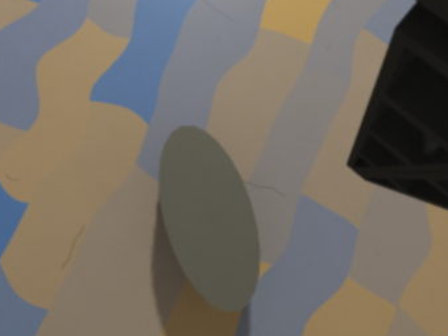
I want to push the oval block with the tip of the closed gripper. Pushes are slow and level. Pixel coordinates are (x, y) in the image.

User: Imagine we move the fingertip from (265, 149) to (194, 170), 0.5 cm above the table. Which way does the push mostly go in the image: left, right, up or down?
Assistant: left

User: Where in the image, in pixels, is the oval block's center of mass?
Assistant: (206, 212)

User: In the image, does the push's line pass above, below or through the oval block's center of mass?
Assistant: Above it

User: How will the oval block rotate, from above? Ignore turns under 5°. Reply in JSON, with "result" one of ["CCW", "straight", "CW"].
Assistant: {"result": "CCW"}
